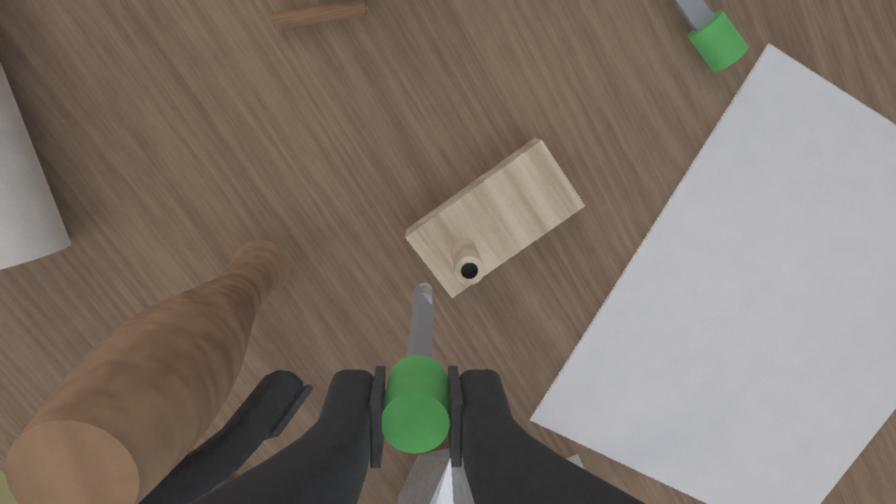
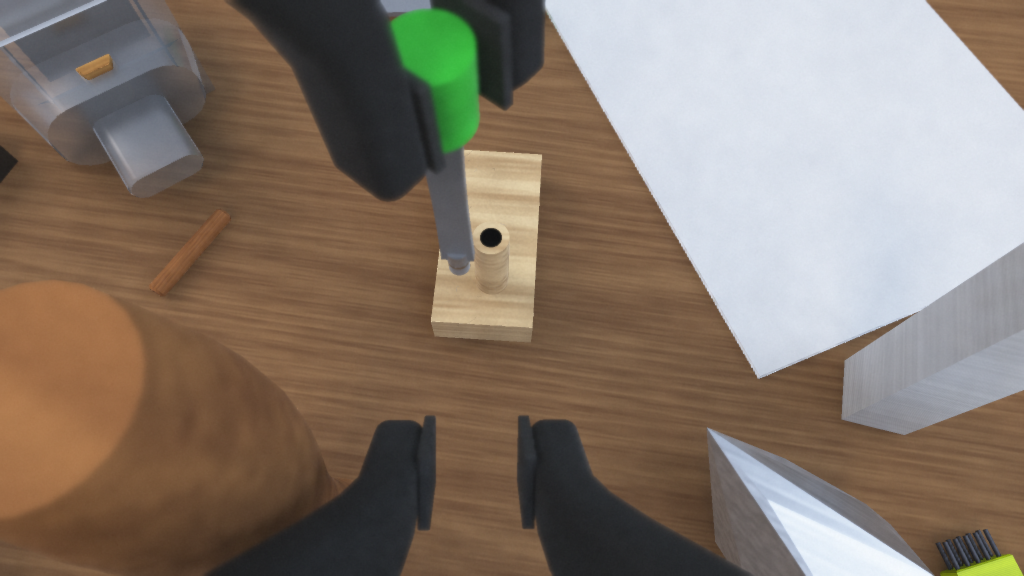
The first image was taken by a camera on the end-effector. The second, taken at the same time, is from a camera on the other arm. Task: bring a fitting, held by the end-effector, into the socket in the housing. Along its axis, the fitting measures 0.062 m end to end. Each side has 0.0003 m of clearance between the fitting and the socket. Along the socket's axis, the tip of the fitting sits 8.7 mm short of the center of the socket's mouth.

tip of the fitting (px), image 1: [424, 290]
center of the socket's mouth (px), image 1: [469, 270]
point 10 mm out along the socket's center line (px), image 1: [472, 282]
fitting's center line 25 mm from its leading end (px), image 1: [421, 329]
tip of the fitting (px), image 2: [459, 266]
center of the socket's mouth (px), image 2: [490, 237]
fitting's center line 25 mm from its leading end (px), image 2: [450, 205]
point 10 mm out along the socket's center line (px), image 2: [490, 214]
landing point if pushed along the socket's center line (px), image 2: [462, 284]
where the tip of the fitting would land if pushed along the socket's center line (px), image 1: [424, 279]
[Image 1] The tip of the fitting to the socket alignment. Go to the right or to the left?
right
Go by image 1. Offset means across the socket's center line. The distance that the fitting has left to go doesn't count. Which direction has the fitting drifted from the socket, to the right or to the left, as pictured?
It has drifted to the left.
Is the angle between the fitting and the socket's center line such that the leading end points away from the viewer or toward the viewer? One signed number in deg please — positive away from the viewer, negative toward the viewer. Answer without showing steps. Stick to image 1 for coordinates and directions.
-1
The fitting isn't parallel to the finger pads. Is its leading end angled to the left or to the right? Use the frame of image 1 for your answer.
right
